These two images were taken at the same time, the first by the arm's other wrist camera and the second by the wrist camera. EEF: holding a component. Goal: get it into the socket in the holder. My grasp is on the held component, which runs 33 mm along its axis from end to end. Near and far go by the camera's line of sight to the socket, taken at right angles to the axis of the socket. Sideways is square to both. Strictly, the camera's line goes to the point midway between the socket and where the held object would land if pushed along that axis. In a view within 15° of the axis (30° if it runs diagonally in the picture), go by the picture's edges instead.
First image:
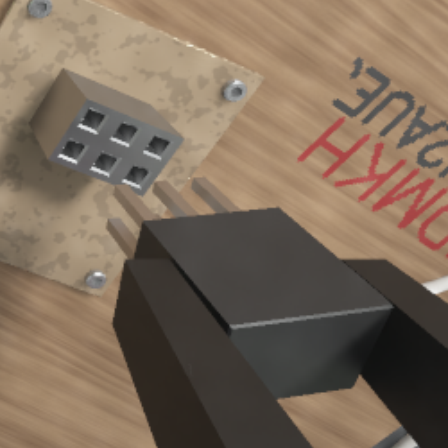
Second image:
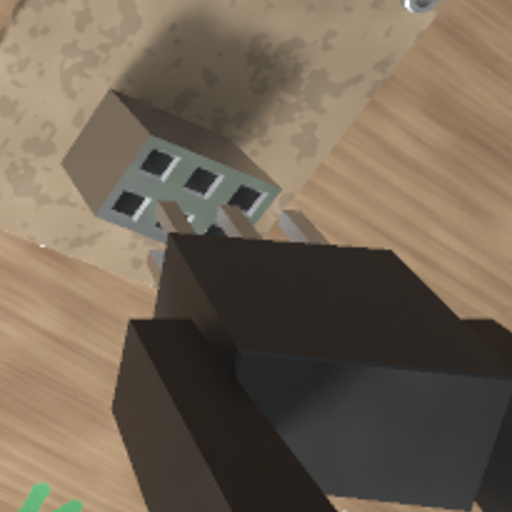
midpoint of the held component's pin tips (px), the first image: [154, 202]
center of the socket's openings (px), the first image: [116, 149]
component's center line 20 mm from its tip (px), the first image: [229, 286]
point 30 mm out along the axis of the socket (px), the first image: [193, 251]
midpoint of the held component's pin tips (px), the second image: [221, 238]
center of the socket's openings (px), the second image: [188, 202]
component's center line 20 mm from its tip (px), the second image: [293, 341]
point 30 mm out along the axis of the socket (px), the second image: [313, 352]
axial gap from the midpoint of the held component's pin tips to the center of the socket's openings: 13.1 mm
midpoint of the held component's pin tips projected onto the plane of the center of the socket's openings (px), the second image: [175, 183]
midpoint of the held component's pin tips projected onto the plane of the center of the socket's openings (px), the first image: [125, 163]
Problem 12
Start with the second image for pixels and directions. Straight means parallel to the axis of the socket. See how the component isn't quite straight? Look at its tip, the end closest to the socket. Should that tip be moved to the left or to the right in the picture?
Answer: Left
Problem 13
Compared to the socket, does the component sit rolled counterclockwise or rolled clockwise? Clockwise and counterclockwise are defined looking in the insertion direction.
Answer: counterclockwise
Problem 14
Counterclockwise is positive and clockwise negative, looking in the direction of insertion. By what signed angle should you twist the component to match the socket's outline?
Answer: -23.6°
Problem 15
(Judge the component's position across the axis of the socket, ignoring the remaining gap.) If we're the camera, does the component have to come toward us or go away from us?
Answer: away from us
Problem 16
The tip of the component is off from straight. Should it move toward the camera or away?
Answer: toward
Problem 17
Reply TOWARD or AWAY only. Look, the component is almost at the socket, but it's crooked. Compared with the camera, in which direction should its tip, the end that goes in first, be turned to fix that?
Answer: TOWARD
